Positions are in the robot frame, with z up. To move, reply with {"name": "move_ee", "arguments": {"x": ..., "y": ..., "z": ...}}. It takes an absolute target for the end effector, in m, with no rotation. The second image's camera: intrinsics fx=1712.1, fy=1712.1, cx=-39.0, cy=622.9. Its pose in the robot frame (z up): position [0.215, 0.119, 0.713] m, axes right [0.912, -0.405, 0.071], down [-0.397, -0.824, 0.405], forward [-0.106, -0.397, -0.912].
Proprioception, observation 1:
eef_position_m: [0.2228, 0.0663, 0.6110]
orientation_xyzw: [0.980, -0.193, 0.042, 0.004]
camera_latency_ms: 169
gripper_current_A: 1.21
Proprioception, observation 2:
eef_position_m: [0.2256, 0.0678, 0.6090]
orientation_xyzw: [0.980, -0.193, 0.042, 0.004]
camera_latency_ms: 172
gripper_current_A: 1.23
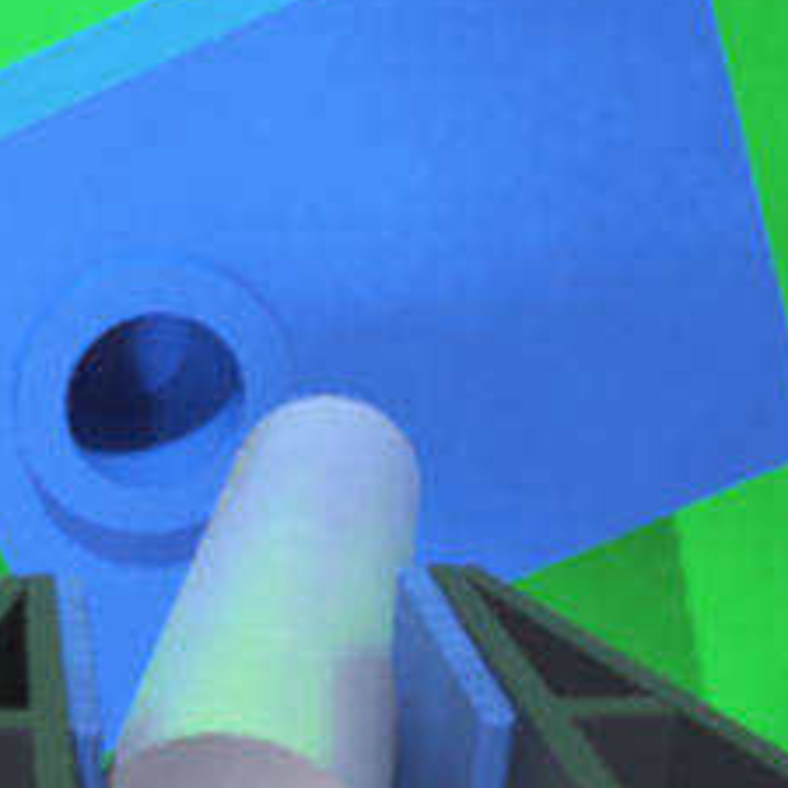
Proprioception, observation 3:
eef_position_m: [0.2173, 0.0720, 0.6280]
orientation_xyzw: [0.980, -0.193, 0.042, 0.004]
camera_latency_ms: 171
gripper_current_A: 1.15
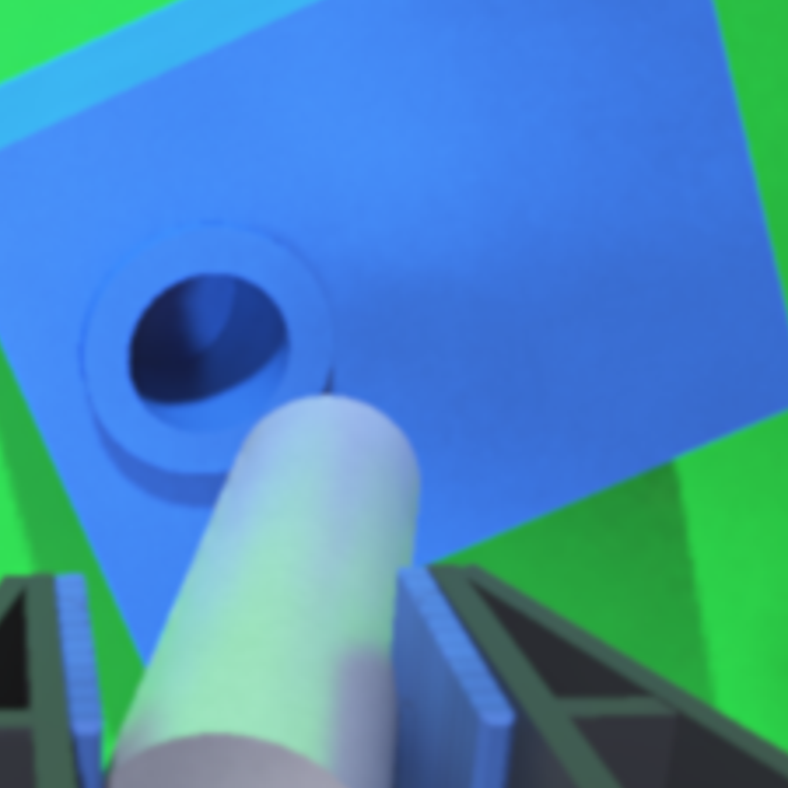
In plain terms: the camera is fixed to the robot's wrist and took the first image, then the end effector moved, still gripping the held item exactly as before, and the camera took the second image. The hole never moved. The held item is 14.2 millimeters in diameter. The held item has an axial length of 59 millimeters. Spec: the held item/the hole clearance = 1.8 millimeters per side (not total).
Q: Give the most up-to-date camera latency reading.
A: 171 ms
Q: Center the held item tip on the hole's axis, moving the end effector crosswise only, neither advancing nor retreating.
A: {"name": "move_ee", "arguments": {"x": 0.2178, "y": 0.0667, "z": 0.6280}}
